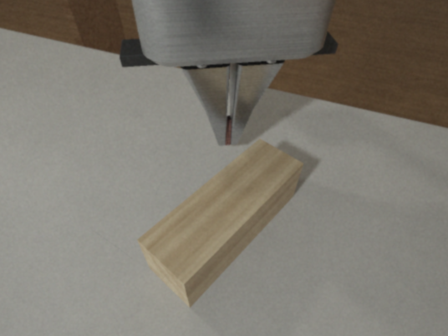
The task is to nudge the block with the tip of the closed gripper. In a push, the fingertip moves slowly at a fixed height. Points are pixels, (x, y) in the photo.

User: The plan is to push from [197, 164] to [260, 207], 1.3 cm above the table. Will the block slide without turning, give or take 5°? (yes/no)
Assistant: no
